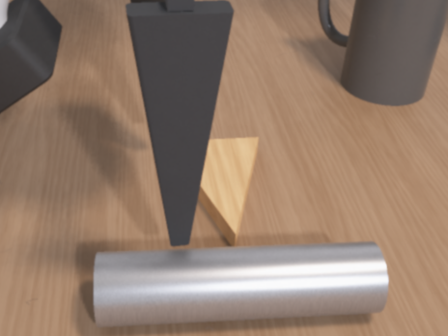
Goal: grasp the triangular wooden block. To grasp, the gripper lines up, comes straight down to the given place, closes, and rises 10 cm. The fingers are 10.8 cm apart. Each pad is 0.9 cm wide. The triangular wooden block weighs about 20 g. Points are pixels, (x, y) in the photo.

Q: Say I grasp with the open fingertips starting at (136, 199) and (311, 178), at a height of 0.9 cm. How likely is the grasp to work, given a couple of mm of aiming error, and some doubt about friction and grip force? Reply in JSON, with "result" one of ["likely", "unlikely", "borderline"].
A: {"result": "likely"}
